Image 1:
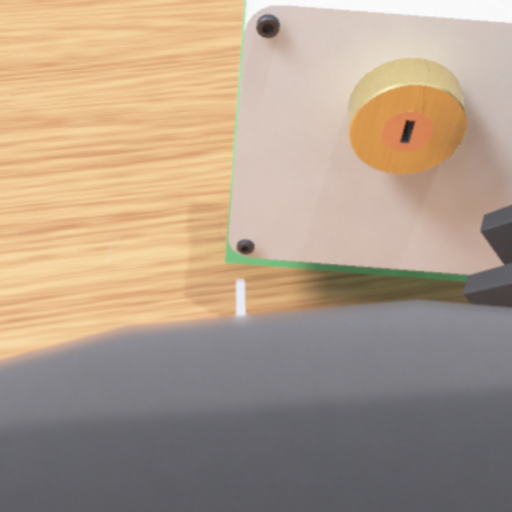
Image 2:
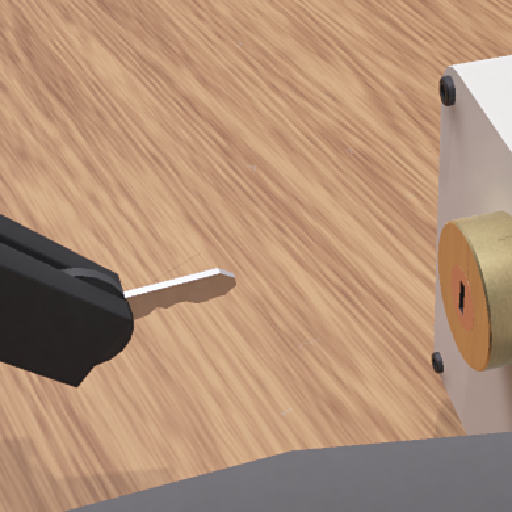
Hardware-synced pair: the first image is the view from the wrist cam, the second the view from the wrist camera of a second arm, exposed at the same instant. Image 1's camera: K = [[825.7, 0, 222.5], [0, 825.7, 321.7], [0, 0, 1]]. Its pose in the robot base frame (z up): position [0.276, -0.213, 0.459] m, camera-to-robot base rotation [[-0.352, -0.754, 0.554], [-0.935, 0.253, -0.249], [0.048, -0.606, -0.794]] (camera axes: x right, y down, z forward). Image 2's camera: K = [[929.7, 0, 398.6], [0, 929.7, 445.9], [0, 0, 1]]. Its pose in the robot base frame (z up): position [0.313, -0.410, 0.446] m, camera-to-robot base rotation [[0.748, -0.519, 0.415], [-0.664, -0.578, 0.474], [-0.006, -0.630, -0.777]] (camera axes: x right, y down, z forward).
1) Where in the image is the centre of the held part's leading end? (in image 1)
(240, 281)

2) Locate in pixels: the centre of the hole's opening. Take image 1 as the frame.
(407, 131)

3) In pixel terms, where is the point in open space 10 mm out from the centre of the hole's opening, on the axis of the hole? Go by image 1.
(410, 158)

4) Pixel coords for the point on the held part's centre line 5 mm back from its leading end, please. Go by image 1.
(240, 298)

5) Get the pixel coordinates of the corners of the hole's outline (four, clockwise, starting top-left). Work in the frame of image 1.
(405, 119), (415, 120), (409, 143), (399, 142)

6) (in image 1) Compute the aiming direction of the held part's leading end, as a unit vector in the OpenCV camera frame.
[0.00, -0.80, 0.60]

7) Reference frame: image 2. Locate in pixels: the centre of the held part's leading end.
(234, 279)

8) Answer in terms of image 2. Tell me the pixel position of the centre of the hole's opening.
(462, 297)

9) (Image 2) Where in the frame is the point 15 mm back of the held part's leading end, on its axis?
(167, 296)

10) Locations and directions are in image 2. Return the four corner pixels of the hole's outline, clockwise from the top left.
(460, 279), (465, 287), (463, 316), (459, 308)

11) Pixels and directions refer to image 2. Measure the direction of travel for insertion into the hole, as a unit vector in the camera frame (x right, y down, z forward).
[0.95, -0.24, 0.18]

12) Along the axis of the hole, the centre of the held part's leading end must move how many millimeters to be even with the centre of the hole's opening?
38.4 mm

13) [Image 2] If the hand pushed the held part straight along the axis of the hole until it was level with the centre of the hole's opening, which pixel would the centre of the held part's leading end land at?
(400, 244)

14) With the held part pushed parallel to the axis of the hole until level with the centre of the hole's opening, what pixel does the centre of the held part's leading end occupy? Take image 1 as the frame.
(247, 171)

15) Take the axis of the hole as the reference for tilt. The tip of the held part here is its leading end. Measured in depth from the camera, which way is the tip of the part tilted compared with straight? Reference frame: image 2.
Away from the camera

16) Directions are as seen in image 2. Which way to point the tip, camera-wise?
Toward the camera.

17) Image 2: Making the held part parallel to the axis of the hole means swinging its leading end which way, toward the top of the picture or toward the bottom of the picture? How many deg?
3° down

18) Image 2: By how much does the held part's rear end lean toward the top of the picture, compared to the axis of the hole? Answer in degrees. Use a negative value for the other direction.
-3

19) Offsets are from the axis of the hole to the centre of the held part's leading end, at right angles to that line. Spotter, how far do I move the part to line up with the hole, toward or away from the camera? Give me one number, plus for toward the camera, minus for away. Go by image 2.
+40.2 mm

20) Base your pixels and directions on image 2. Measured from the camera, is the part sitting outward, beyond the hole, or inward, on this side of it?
Outward

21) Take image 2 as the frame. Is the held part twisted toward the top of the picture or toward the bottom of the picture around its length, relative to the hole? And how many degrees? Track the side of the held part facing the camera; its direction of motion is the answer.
3° up

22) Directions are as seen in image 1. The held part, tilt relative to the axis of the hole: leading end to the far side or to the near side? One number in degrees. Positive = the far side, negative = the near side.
-1

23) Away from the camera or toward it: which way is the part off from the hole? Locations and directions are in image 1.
away

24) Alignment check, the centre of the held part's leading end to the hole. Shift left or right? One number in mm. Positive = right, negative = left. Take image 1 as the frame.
41.0

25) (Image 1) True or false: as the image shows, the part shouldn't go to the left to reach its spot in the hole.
True
